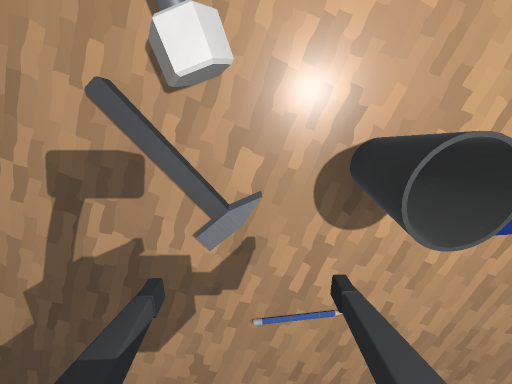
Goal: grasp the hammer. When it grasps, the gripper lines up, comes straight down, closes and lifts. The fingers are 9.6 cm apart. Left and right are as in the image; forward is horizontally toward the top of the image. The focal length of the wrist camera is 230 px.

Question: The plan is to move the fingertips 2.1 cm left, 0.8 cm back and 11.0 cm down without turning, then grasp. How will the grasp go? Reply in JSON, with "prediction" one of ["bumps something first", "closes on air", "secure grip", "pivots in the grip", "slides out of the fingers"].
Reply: {"prediction": "closes on air"}
